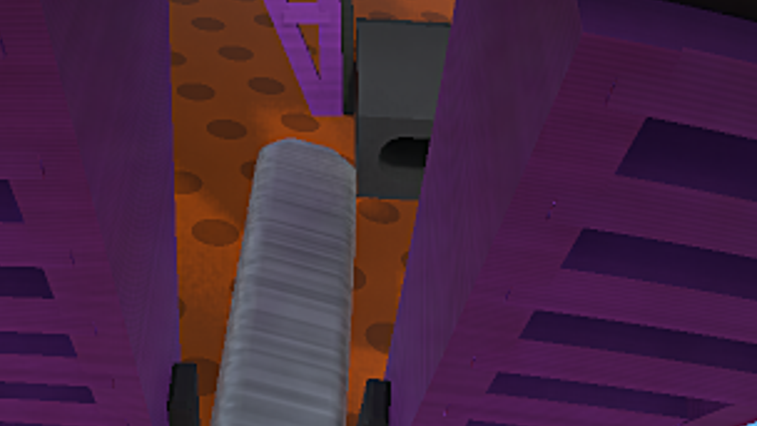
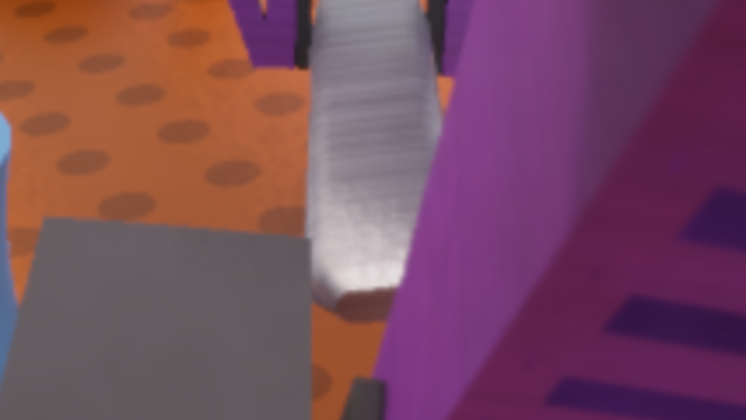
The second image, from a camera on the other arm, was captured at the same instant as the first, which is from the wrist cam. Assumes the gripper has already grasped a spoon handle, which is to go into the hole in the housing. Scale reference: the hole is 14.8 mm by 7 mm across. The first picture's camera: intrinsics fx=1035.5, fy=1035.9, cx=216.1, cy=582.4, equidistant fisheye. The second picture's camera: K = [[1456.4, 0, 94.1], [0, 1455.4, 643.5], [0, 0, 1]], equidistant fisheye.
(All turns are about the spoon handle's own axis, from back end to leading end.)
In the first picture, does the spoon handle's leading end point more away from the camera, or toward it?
Away
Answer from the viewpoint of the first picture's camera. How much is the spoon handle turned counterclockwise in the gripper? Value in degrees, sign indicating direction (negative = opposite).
-12
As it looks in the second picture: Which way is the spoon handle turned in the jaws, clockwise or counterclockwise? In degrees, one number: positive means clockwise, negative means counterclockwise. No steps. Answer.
-12
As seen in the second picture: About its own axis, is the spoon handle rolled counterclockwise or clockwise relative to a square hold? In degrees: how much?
Counterclockwise, 12°
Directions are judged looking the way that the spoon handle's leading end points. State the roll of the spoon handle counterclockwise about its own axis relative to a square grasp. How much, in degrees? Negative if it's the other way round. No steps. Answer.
-12
